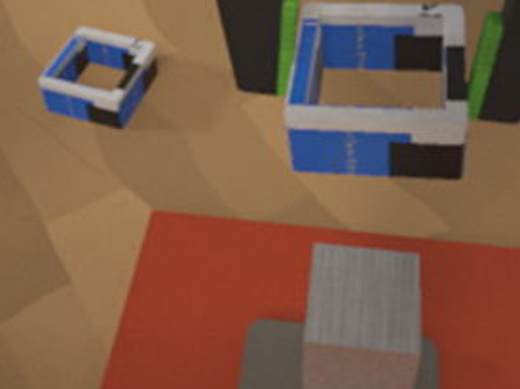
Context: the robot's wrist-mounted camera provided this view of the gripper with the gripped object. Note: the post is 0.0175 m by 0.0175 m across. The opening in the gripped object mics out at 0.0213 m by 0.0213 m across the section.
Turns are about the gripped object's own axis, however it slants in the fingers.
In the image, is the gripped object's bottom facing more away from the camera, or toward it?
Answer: away
